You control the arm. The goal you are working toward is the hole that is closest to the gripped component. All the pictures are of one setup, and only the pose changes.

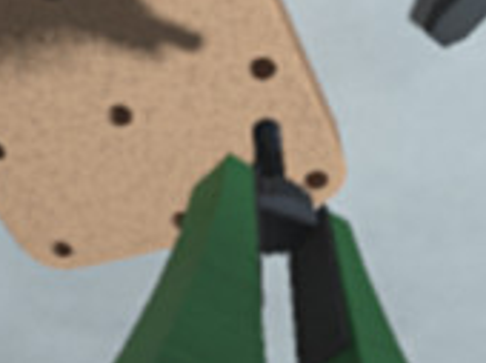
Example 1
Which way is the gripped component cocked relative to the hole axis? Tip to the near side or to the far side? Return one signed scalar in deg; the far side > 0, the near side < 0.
0.0
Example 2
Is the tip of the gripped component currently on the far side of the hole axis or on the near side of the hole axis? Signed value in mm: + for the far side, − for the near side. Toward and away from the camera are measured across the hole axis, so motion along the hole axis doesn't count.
0
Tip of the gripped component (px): (266, 129)
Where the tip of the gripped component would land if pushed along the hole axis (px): (262, 68)

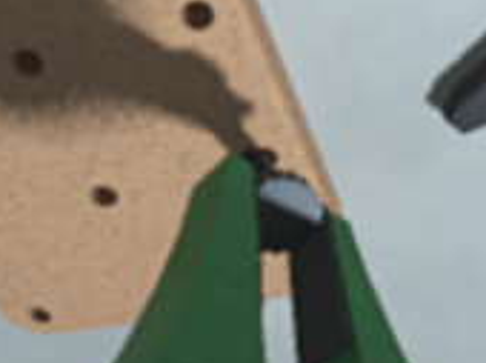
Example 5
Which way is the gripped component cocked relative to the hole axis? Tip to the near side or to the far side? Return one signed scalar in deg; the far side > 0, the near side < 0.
19.1
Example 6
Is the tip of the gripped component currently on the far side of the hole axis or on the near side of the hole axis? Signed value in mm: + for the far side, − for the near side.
-2
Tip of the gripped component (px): (252, 160)
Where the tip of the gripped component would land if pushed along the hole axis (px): (252, 151)

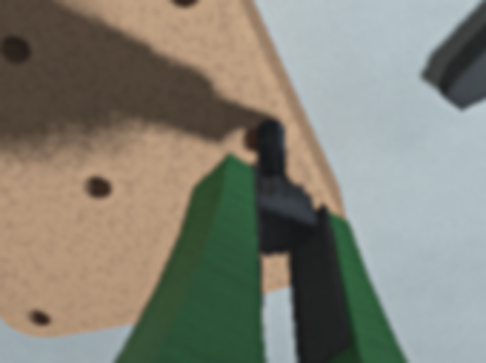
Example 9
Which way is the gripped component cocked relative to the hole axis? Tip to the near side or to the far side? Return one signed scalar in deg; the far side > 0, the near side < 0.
0.5
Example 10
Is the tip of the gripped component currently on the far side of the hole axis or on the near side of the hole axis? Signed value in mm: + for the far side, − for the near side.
-3
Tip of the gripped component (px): (270, 129)
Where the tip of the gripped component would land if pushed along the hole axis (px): (270, 127)

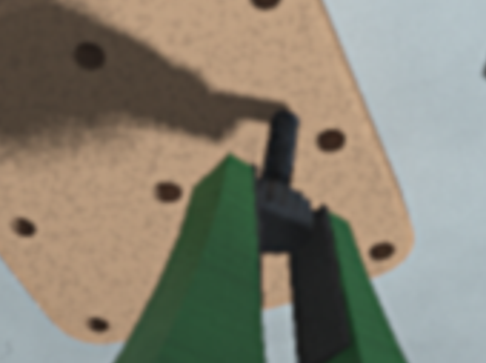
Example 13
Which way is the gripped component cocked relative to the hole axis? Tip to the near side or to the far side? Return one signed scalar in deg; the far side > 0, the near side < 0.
-5.2
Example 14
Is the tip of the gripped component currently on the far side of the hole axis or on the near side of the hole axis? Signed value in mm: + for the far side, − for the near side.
-8
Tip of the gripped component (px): (285, 119)
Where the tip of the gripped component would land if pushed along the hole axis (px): (284, 115)

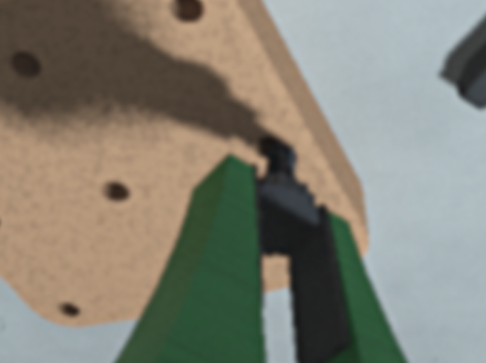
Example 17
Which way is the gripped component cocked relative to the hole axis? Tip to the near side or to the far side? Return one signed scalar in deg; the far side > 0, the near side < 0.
18.3
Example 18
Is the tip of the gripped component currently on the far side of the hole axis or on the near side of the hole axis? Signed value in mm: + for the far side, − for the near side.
1
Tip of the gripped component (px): (282, 155)
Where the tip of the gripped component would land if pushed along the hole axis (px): (282, 152)

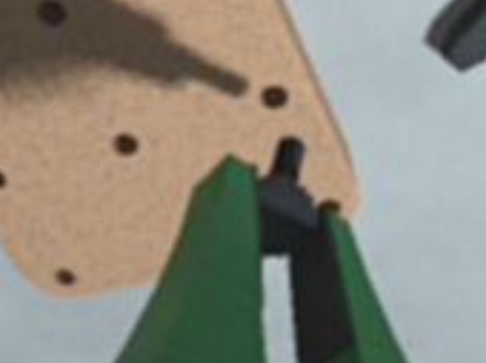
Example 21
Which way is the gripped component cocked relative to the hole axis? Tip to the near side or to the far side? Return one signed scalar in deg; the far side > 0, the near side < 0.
10.2
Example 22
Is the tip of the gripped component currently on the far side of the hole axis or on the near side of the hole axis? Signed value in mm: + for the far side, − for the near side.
2
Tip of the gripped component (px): (291, 147)
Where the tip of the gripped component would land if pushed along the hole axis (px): (286, 104)

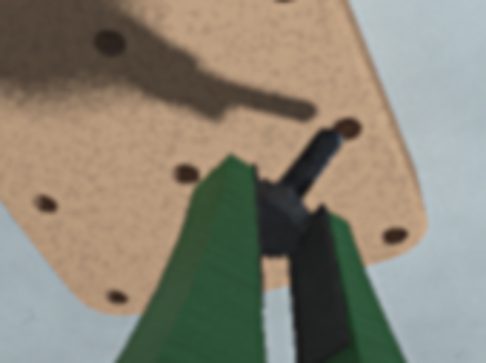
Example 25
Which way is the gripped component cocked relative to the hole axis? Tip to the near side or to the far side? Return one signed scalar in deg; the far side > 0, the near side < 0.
7.3
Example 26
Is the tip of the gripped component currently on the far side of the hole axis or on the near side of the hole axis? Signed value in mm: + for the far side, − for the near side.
-3
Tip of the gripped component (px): (329, 138)
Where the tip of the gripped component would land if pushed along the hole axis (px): (328, 119)

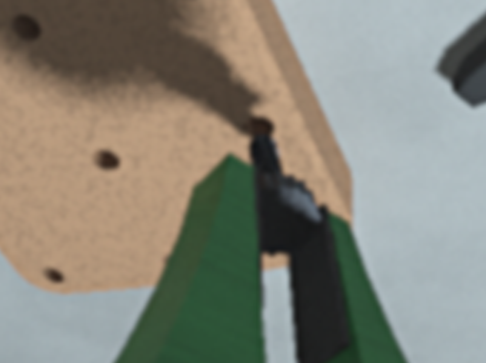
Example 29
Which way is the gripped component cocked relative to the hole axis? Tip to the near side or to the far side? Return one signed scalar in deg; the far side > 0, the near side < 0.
15.8
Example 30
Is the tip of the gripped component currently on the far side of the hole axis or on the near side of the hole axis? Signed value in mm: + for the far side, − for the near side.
1
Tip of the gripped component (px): (262, 146)
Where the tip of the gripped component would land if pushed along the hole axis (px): (264, 133)
